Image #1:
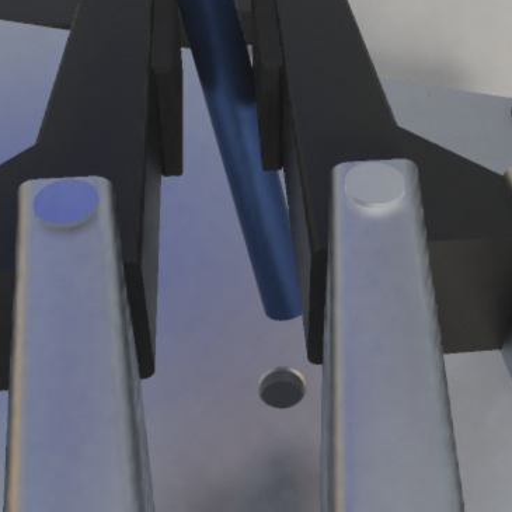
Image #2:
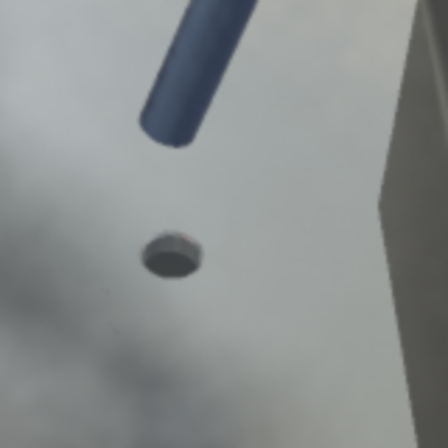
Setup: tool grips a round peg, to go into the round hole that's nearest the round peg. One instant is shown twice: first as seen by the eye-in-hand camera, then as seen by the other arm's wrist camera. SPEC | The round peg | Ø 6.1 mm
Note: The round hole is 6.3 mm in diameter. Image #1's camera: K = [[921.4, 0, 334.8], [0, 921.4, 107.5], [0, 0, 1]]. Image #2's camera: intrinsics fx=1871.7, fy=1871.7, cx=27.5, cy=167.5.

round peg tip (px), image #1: (287, 304)
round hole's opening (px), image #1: (282, 387)
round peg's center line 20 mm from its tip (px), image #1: (251, 171)
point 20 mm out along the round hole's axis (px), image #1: (282, 292)
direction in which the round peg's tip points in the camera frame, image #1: [0.19, 0.88, 0.44]
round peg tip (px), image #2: (167, 127)
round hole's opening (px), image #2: (171, 254)
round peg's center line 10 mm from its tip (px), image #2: (200, 52)
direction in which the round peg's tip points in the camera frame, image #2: [-0.28, 0.72, 0.64]
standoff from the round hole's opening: 19 mm
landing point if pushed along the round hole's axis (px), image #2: (158, 253)
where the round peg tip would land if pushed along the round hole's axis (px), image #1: (286, 394)

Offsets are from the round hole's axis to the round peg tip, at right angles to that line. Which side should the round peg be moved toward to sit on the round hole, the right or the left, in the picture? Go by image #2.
right

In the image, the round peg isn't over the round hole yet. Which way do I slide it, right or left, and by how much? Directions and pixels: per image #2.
Right, 1 mm

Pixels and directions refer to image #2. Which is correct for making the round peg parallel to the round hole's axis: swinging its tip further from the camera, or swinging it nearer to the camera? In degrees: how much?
further, 5°

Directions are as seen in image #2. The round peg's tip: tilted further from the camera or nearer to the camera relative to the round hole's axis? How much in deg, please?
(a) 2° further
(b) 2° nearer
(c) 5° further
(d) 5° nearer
d

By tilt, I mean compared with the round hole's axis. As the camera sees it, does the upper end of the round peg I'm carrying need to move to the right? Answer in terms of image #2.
No

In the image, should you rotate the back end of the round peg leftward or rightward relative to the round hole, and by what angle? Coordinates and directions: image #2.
Leftward, 16°

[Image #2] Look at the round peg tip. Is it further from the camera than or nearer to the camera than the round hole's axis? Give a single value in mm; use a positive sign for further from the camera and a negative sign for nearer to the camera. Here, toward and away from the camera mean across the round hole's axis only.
0
